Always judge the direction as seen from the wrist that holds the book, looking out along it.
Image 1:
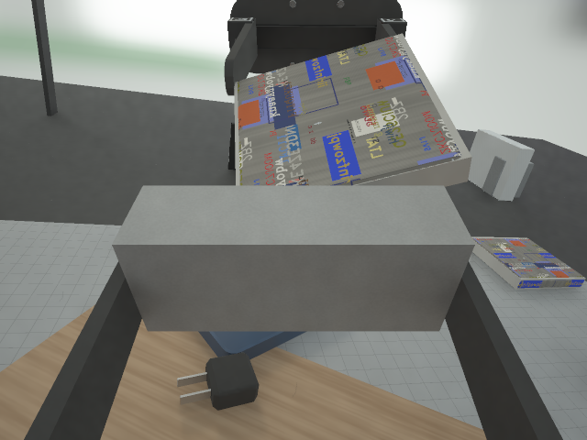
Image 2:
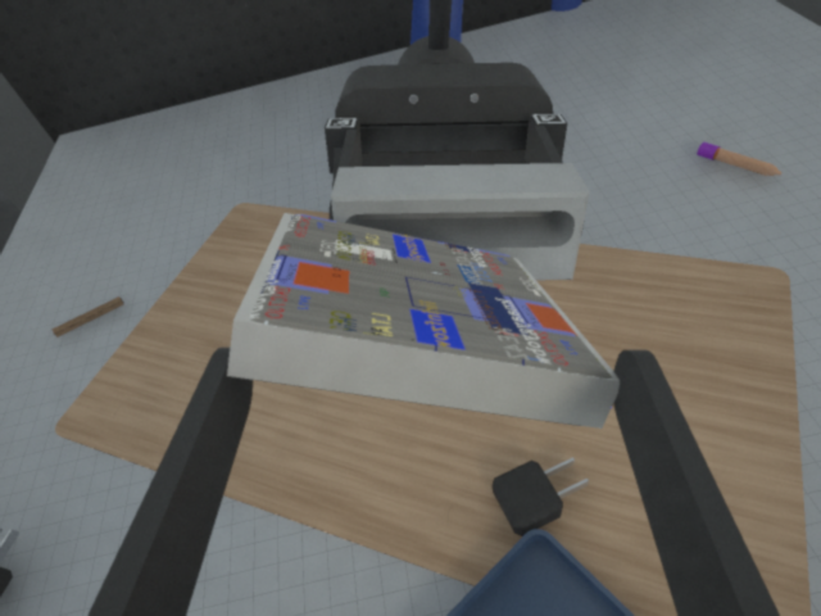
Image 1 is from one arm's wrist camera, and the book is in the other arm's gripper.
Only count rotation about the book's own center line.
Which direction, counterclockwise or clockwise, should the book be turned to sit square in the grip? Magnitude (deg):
Counterclockwise, 14°
